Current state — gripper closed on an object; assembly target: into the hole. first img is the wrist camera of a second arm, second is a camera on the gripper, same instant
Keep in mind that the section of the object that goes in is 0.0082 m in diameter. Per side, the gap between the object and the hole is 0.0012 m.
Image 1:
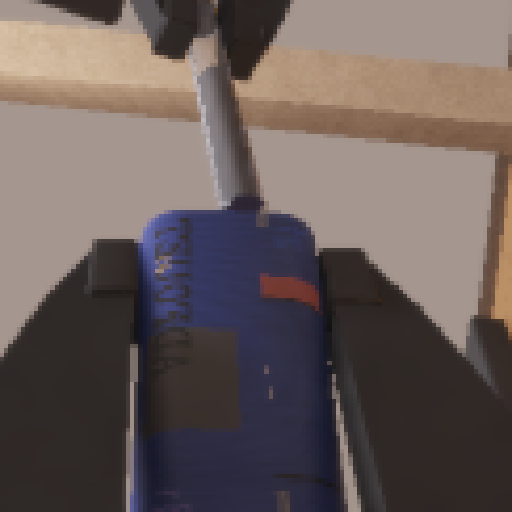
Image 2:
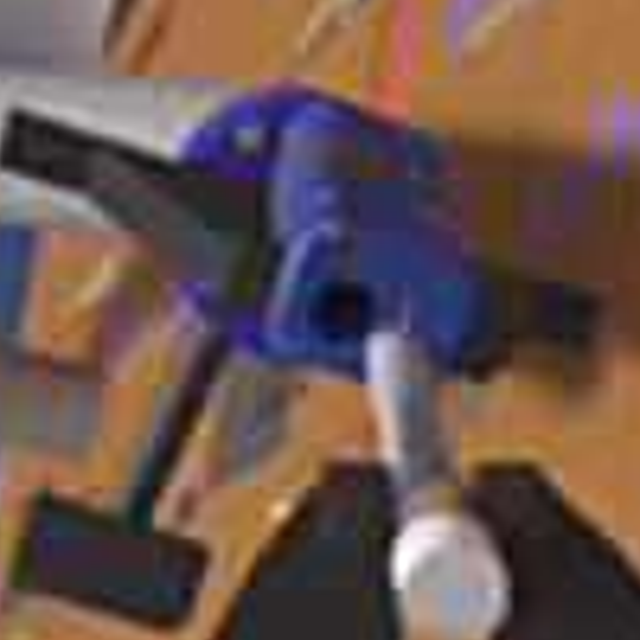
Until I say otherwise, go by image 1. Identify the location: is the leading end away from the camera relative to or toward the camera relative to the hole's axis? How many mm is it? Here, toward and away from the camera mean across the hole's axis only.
Away, 0.9 mm
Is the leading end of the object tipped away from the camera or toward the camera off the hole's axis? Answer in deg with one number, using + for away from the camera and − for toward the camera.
-10.2
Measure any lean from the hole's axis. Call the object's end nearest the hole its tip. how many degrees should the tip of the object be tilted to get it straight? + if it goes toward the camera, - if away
-10.2°
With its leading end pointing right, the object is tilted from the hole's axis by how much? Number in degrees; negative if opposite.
4.9
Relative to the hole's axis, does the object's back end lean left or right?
Left
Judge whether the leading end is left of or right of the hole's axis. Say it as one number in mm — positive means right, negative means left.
7.1
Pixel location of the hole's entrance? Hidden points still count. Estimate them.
(204, 251)
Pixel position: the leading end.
(244, 212)
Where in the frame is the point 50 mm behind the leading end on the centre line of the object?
(215, 89)
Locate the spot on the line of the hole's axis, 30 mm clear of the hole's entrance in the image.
(201, 140)
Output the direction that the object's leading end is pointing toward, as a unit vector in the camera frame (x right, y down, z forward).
[0.06, 0.54, -0.84]
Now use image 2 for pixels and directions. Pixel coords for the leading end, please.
(394, 356)
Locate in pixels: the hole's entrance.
(346, 315)
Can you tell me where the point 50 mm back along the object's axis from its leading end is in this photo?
(418, 451)
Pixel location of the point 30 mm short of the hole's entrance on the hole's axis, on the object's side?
(352, 402)
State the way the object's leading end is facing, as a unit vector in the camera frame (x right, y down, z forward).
[-0.04, -0.29, 0.96]
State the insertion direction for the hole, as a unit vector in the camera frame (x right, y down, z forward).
[-0.04, -0.48, 0.88]
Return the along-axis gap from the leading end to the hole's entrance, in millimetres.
10.2 mm
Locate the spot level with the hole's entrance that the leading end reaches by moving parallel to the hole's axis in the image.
(391, 329)
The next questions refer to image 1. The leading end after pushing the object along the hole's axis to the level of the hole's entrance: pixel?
(246, 253)
